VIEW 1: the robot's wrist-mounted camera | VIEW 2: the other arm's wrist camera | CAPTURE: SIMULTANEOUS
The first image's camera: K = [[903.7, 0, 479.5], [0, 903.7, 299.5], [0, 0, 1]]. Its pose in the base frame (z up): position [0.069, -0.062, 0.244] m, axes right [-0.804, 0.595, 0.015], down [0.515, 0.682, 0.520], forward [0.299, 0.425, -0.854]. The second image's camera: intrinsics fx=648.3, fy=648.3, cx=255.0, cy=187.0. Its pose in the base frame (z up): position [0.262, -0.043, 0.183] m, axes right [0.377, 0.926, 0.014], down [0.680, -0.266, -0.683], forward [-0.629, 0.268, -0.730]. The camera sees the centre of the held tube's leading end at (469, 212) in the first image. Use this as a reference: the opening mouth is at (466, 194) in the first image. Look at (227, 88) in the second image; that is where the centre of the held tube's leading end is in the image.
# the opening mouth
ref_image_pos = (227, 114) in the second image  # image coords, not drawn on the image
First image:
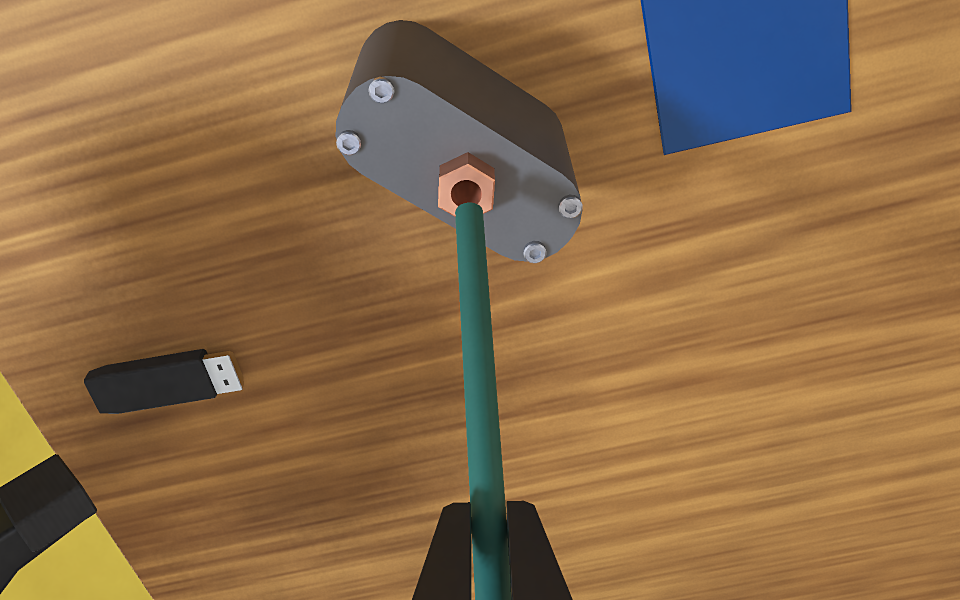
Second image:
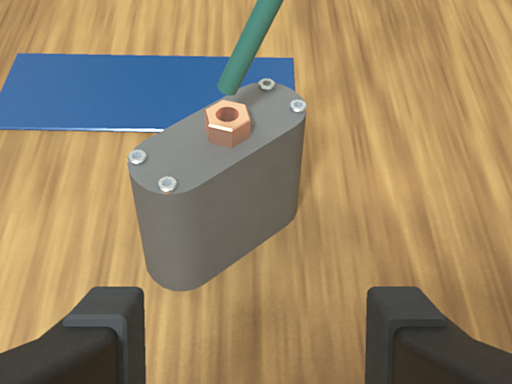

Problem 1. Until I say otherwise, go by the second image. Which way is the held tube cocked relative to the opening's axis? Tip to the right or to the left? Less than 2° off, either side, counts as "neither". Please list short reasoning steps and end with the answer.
Tip at (227, 88)
20 mm back along its center line: (252, 35)
If it were straight, that would be at (225, 28)
The difference has a component of 26.9 px to the right
At about 3.73 px/mm, that's 26.9 / 3.73 = 7.2 mm
Its rear end leans asin(7.2 / 20) = 21° that way, so its tip points to the left
=> Left
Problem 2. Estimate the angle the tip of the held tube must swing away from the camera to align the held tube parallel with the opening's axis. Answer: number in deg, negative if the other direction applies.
-4
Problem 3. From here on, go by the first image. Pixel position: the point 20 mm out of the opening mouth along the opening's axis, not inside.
(466, 234)
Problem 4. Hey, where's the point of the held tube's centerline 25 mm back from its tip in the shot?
(474, 303)
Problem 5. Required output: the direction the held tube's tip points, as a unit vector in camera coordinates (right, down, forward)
[-0.05, -0.80, 0.60]
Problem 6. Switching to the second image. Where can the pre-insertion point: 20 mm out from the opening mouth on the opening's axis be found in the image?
(226, 59)
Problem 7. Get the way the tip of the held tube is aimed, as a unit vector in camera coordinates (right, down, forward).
[-0.38, 0.59, 0.71]
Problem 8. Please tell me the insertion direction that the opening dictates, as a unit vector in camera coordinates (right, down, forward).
[-0.01, 0.68, 0.73]
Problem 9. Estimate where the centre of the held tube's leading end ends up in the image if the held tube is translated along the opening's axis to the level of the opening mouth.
(227, 113)
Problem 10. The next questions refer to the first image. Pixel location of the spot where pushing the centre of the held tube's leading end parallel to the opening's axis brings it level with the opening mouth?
(468, 194)
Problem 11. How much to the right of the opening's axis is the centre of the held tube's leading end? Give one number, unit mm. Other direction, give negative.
0.6
